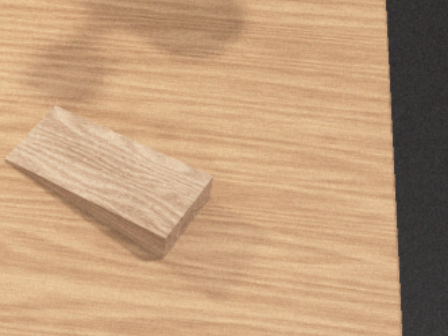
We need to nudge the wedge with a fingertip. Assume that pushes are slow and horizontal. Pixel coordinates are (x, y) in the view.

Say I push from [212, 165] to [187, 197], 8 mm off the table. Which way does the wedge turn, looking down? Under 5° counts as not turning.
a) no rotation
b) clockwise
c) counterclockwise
b
